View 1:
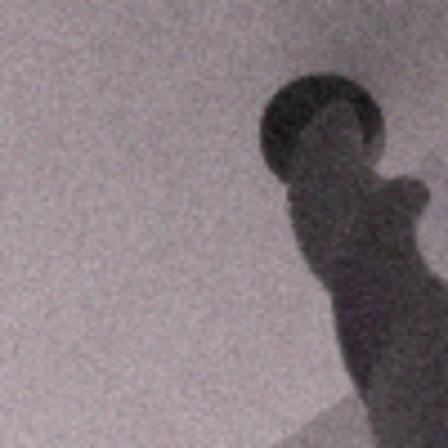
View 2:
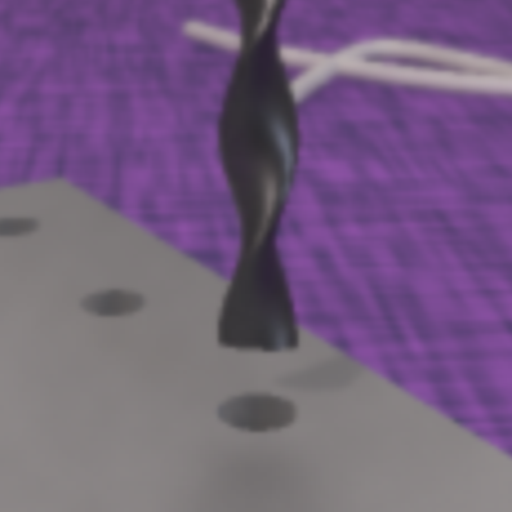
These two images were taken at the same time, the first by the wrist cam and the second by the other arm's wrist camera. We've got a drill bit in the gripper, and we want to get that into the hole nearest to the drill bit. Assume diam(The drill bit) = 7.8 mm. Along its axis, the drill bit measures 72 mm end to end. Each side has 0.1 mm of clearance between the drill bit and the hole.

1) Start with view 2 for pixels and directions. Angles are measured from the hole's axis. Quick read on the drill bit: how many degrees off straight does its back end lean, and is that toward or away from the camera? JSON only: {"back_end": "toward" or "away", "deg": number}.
{"back_end": "away", "deg": 7}

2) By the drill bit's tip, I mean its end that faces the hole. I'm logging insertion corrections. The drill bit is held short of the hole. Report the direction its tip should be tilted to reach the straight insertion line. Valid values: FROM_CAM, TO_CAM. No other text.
FROM_CAM

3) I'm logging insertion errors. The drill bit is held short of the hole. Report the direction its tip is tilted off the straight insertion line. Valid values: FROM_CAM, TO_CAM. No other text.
TO_CAM

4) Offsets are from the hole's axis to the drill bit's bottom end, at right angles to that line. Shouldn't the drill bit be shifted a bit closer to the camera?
Yes
